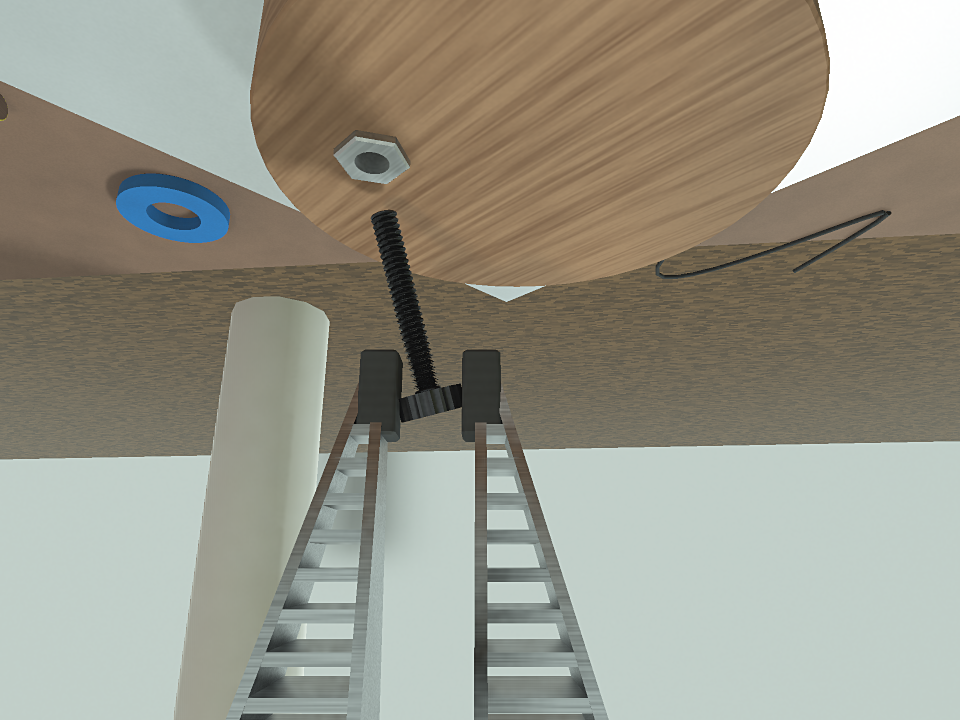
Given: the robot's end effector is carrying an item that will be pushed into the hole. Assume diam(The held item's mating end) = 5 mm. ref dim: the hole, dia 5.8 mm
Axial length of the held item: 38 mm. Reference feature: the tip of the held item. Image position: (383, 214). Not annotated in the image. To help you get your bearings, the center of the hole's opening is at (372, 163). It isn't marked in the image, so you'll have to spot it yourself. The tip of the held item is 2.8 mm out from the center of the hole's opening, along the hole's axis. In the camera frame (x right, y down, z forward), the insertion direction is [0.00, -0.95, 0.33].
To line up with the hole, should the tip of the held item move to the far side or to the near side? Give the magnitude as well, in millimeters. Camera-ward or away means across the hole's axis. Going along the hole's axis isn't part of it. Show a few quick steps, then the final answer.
Tip at (383, 214), hole at (372, 163)
Gap along the axis ≈ 2.8 mm
Pushed straight in, it lands at (384, 201)
Its miss has a component of 36.1 px to the far side
Scale that way ≈ 3.41 px/mm
Offset = 36.1 / 3.41 = 10.6 mm
Answer: near side, 10.6 mm

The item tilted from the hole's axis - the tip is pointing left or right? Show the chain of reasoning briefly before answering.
Tip at (383, 214)
30 mm back along its center line: (423, 373)
If it were straight, that would be at (373, 370)
The difference has a component of 52.0 px right
At about 5.83 px/mm, that's 52.0 / 5.83 = 8.9 mm
Its rear end leans asin(8.9 / 30) = 17° that way, so its tip points left
Answer: left

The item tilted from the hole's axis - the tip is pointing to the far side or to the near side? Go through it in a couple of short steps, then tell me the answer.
If it were straight, the item would be seen about 58° from end-on
It's seen about 71° from end-on
Its rear end leans 71 - 58 = 13° to the far side, so its tip points to the near side
Answer: near side

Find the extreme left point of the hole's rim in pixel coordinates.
(354, 161)

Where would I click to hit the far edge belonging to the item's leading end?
(382, 219)

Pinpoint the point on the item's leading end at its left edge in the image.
(370, 216)

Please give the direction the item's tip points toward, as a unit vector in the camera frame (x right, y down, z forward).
[-0.25, -0.97, 0.06]
